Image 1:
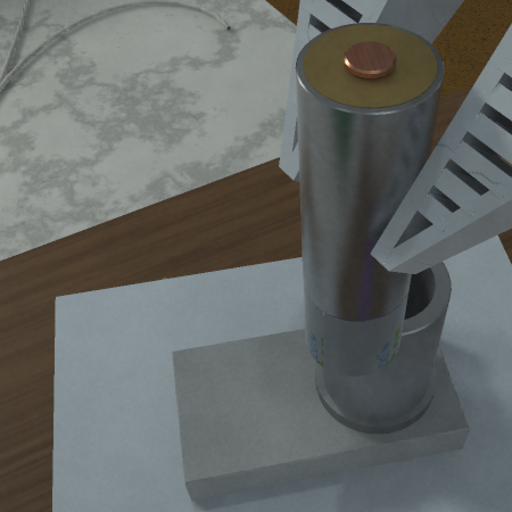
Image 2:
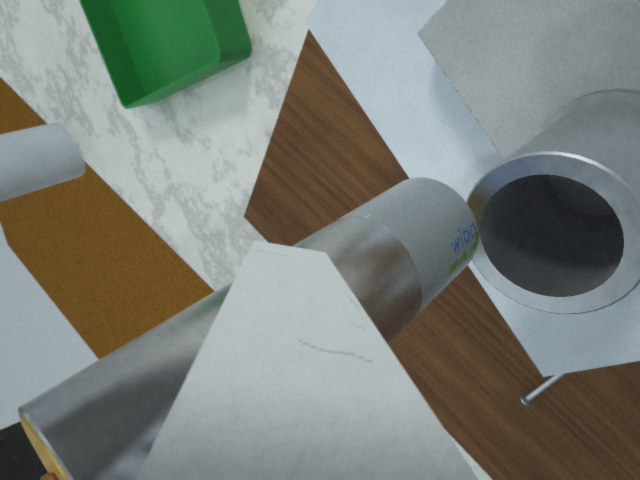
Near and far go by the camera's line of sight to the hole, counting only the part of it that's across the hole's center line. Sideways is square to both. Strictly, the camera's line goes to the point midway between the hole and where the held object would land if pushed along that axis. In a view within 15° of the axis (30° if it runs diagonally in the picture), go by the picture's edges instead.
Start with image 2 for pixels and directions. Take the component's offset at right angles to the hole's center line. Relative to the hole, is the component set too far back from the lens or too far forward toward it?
Too far back from the lens, 12.6 mm.
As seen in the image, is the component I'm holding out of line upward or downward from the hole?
upward
